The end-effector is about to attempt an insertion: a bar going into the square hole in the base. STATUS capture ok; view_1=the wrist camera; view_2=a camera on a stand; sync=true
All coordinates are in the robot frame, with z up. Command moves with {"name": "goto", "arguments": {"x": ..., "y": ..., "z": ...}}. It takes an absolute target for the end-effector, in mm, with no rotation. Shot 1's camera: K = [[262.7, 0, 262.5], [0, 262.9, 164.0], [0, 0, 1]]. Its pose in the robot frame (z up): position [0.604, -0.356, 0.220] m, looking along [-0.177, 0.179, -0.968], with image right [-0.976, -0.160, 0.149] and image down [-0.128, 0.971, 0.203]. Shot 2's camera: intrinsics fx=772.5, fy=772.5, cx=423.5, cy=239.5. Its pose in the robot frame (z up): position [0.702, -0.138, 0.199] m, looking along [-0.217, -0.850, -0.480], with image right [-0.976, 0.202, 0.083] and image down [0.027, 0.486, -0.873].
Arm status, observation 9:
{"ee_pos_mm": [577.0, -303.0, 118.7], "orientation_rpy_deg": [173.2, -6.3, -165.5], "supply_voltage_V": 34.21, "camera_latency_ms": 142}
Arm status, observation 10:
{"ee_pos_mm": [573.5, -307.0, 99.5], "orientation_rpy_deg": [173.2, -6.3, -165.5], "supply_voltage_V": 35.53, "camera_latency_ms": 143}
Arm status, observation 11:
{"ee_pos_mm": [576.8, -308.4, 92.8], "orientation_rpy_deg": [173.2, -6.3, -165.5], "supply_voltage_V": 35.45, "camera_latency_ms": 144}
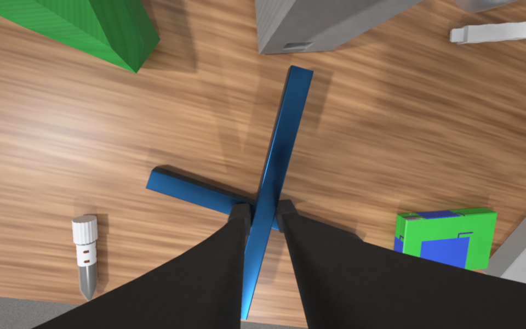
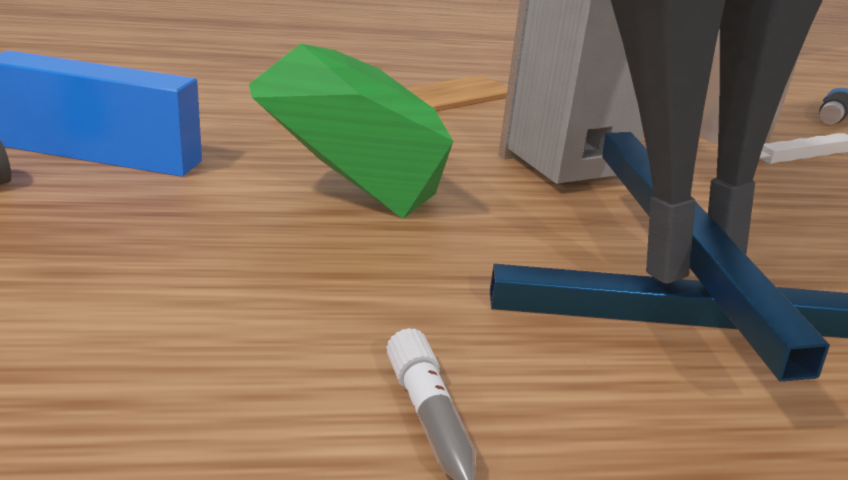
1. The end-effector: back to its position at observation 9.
{"name": "goto", "arguments": {"x": 577.0, "y": -303.0, "z": 118.7}}

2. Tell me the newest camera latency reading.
144 ms
